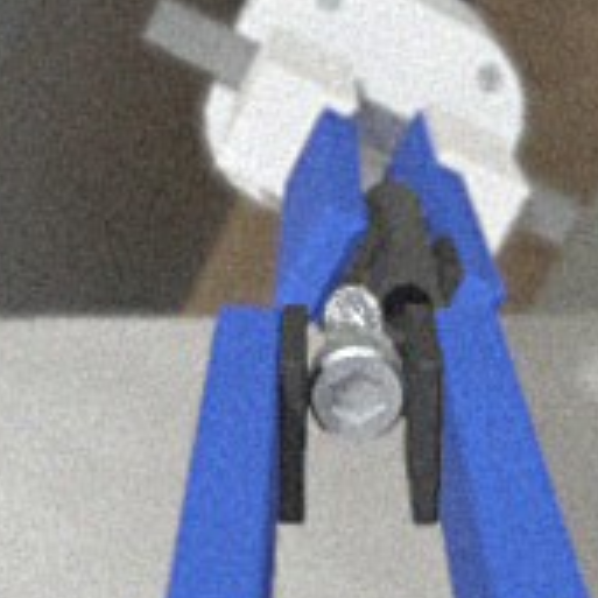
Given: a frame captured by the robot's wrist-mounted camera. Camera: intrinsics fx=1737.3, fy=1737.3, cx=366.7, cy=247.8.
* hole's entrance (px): (407, 308)
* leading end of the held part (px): (352, 313)
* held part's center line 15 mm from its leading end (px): (355, 361)
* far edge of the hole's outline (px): (410, 332)
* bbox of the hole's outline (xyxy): [381, 282, 433, 332]
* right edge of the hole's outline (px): (433, 305)
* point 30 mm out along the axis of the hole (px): (422, 397)
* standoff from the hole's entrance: 22 mm
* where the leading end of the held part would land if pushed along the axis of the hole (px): (348, 255)

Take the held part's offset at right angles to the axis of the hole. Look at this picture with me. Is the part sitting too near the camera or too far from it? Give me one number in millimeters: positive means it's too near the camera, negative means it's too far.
+7 mm

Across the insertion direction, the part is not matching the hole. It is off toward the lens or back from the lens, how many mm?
Toward the lens, 7 mm.

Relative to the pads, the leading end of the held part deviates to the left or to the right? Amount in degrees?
0°

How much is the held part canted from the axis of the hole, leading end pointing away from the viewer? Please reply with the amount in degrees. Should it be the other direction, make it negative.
0
